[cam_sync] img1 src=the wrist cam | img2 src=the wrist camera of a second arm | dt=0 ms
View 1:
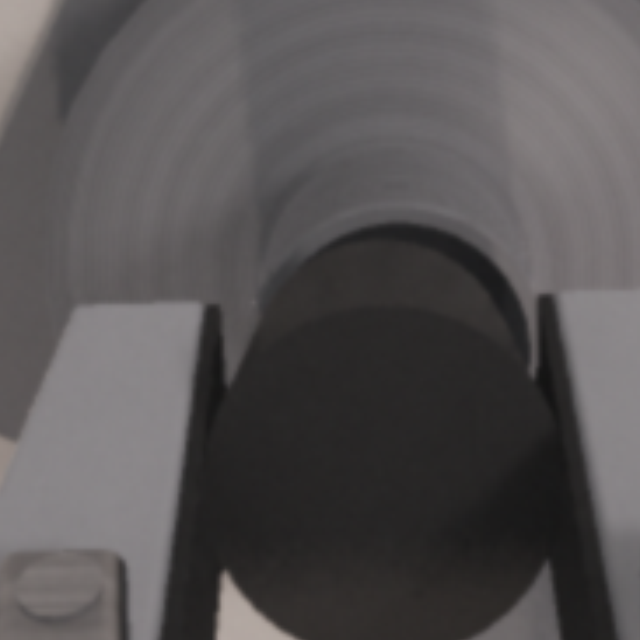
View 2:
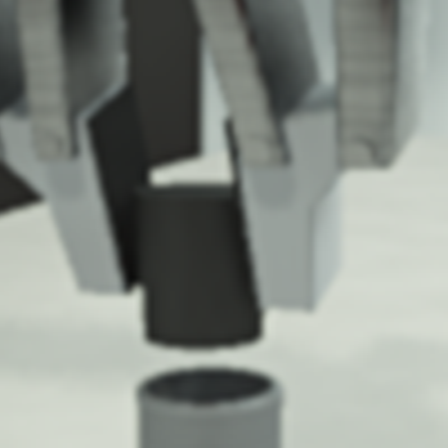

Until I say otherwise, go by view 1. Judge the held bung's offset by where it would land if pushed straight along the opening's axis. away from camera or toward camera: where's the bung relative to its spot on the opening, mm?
toward camera, 1.2 mm
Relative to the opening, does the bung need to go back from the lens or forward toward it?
Back from the lens, 1.2 mm.
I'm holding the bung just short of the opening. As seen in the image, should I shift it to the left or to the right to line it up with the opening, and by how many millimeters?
To the right, 1.4 mm
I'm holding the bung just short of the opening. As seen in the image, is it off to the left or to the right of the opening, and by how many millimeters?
To the left, 1.4 mm
